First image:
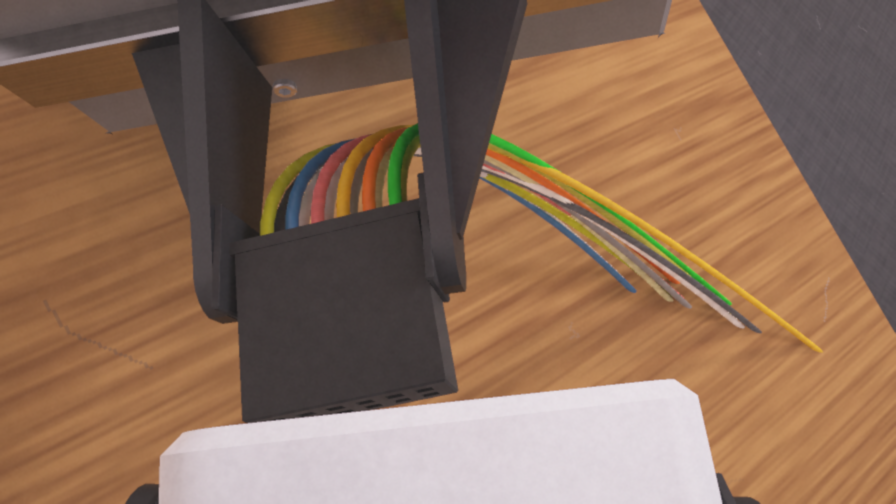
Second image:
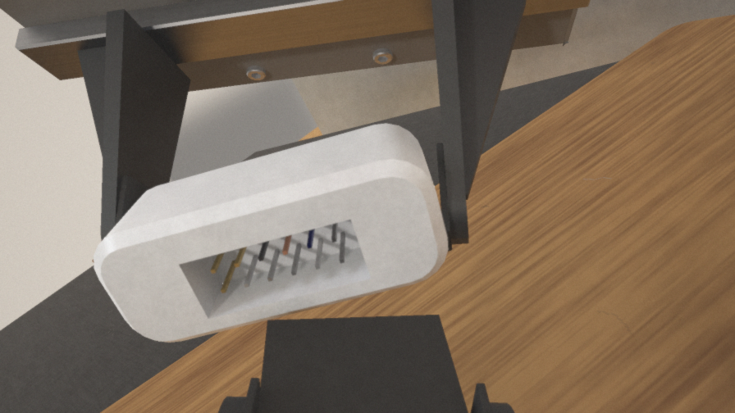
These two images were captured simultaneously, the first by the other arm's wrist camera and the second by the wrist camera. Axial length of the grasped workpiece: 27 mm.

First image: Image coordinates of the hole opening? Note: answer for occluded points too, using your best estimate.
x=431, y=410
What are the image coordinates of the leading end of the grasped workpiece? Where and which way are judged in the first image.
x=355, y=407
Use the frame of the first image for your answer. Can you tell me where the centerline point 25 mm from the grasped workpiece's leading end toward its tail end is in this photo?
x=336, y=245
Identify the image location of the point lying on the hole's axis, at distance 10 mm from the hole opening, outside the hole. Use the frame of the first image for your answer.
x=422, y=326
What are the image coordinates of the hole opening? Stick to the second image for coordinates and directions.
x=276, y=271
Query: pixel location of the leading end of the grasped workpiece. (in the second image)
x=353, y=339
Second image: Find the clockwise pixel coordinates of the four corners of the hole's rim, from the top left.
x=178, y=264, x=350, y=219, x=371, y=278, x=208, y=319
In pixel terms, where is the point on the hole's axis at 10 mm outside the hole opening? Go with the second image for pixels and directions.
x=266, y=310
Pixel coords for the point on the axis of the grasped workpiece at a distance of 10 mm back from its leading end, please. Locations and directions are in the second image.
x=357, y=388
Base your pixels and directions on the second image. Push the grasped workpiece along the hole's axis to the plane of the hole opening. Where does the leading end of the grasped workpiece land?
x=353, y=330
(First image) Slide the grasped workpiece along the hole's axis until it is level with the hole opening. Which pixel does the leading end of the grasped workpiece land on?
x=356, y=423
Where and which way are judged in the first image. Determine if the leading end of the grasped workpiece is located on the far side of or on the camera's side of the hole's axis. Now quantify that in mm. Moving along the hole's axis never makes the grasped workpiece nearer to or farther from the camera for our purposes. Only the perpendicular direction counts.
far side, 14.8 mm
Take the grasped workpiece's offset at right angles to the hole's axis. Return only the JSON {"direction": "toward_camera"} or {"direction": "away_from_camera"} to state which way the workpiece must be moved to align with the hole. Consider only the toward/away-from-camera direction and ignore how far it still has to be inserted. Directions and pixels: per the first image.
{"direction": "toward_camera"}
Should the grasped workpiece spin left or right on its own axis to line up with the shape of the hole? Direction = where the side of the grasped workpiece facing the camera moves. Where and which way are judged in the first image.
right
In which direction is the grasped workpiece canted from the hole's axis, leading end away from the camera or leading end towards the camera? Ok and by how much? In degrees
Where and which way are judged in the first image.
towards, 6°
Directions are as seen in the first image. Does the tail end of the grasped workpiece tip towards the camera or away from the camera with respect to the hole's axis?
away
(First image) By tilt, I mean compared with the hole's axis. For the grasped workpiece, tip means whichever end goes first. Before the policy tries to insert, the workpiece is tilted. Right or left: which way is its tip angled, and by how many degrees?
Right, 3 degrees
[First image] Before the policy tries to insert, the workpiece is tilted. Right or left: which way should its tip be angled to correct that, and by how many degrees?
Left, 3 degrees
